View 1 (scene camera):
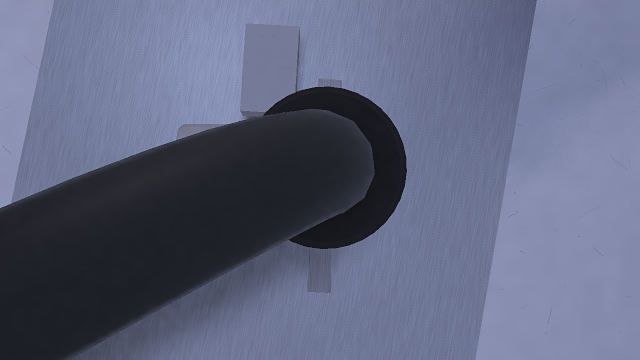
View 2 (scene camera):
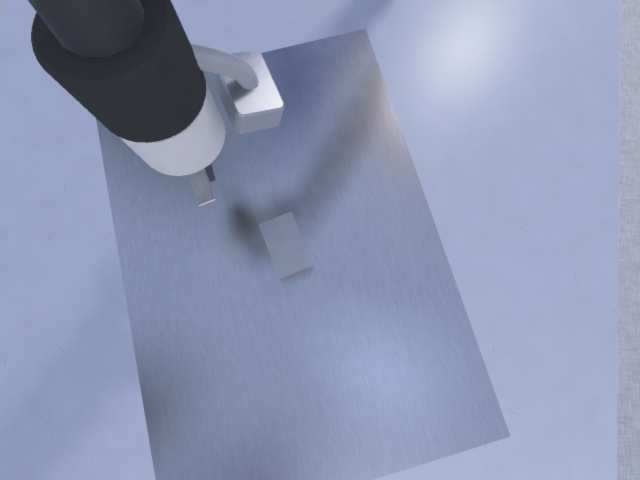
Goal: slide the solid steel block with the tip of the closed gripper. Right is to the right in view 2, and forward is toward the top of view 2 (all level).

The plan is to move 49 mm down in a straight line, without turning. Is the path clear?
Yes
